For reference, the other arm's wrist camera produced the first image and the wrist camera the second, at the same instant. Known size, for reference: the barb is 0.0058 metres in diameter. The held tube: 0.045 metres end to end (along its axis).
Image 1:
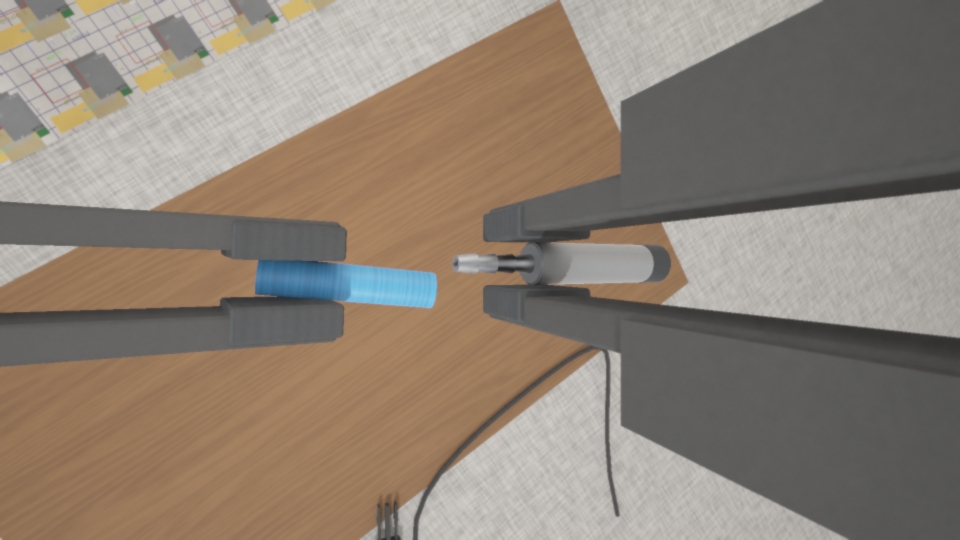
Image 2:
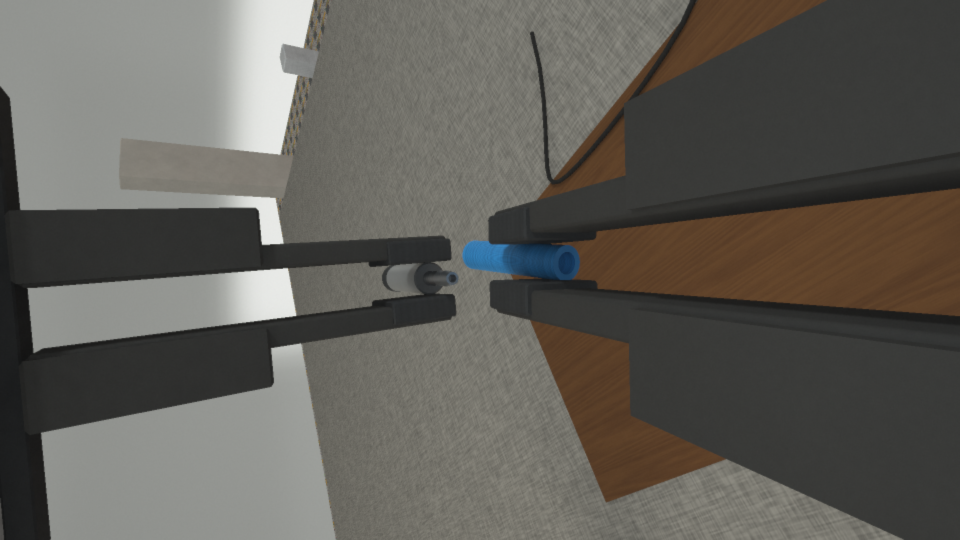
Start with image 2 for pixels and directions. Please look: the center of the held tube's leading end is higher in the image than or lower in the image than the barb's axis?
Higher

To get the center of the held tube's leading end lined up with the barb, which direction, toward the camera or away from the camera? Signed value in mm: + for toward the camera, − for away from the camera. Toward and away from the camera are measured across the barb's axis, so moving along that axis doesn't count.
7.1

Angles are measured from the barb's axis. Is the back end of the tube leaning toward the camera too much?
No

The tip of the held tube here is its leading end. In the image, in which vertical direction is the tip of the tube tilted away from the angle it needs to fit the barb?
Up

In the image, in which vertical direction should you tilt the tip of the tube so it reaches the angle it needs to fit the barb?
Down
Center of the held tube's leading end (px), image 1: (432, 290)
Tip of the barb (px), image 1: (455, 263)
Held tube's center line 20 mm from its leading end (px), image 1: (360, 284)
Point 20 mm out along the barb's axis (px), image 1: (385, 263)
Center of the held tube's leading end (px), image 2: (474, 254)
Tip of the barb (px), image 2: (452, 278)
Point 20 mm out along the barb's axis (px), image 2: (475, 278)
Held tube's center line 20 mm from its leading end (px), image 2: (509, 258)
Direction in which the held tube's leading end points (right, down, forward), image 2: [-0.56, -0.07, 0.83]
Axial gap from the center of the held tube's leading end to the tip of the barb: 3.7 mm
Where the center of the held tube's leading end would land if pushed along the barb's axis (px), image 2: (469, 255)
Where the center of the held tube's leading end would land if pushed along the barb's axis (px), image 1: (444, 290)

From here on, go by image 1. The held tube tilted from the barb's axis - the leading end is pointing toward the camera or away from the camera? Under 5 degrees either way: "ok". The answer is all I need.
Toward

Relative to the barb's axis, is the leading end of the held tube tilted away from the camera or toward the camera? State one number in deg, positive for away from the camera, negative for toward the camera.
-9.3
